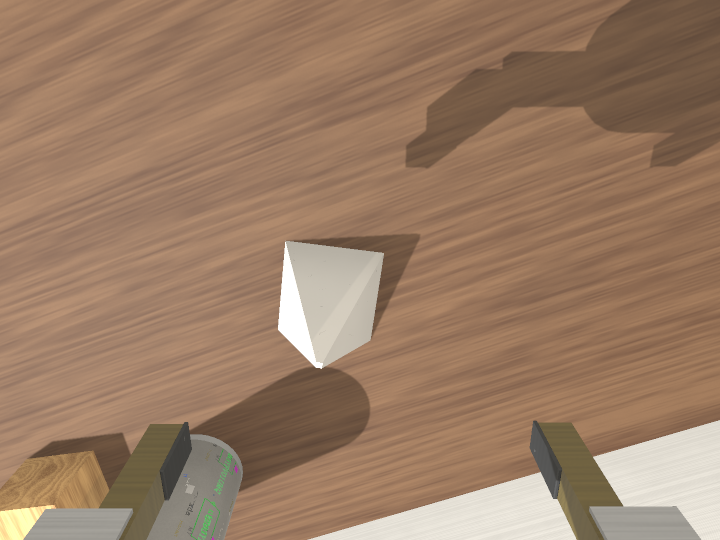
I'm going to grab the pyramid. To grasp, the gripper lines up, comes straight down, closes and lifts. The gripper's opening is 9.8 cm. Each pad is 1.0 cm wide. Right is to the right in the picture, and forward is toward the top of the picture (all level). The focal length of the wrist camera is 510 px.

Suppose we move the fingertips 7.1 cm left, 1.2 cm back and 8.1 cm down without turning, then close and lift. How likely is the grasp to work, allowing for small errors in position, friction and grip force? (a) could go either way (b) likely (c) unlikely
c
